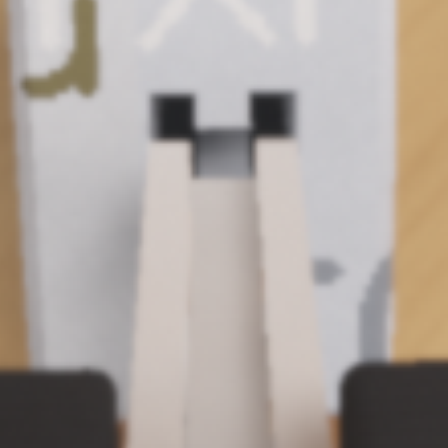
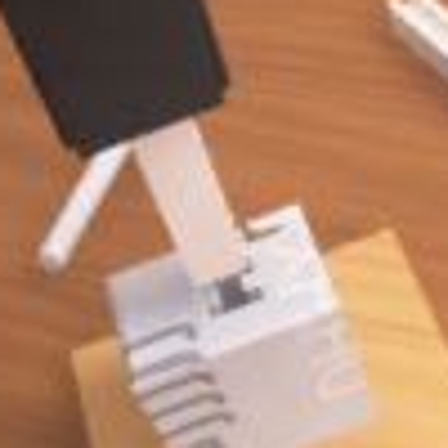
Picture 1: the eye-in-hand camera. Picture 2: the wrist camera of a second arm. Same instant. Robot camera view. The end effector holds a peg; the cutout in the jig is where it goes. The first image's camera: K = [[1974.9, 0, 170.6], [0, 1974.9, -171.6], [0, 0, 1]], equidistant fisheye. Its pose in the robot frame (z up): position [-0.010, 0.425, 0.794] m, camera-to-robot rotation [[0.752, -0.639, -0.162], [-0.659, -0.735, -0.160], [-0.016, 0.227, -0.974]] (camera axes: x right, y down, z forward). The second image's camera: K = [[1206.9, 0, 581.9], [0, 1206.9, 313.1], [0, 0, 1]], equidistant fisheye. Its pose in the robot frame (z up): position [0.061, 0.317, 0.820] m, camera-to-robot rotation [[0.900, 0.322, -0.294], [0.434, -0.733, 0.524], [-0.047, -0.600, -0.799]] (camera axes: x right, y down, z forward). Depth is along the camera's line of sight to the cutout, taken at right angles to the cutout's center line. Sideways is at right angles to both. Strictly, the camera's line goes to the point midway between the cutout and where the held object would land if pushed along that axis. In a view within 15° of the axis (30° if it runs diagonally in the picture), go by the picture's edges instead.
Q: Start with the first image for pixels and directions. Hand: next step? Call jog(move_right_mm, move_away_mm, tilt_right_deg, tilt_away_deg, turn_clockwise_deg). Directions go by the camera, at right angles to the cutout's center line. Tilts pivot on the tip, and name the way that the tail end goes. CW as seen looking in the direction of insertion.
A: jog(0.0, 0.0, 0, 0, 0)

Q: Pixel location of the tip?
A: (224,208)

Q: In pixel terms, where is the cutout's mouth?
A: (223,161)

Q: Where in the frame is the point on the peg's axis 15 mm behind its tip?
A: (226,329)

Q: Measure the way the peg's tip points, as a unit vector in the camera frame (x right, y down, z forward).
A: [0.02, -0.23, 0.97]

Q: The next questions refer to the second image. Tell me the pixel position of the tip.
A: (216,258)

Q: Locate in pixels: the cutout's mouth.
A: (229,287)

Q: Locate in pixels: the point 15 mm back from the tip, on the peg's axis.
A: (187,189)

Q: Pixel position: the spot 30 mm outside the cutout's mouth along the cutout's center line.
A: (170,148)

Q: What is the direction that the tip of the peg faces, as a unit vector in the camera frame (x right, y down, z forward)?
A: [0.05, 0.60, 0.80]

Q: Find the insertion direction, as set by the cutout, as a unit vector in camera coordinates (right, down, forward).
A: [0.05, 0.60, 0.80]

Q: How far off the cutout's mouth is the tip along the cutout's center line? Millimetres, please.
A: 7.0 mm

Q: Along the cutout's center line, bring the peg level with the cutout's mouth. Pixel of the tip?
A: (229,287)

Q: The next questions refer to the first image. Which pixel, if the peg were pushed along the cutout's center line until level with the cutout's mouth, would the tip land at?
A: (223,161)

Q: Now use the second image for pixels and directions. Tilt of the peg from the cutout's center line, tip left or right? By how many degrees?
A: 0.0°
